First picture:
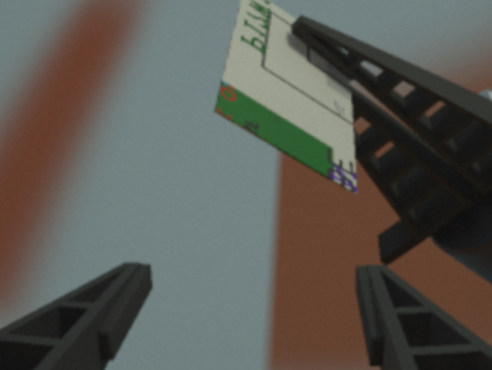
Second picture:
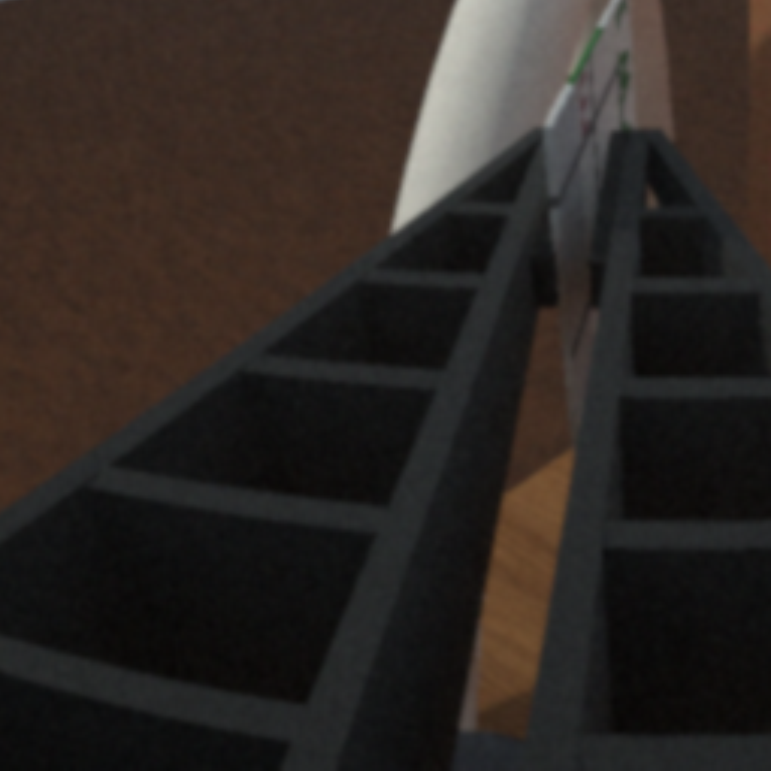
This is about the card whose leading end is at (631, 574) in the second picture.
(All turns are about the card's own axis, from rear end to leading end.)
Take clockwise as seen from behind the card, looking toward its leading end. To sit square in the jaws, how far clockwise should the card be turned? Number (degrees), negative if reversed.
-5
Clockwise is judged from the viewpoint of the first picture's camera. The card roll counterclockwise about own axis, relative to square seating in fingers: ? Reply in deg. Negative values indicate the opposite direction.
5
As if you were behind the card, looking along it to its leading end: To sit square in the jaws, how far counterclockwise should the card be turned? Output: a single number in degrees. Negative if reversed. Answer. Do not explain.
5
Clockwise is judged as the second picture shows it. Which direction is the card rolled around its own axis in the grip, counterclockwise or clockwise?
Clockwise
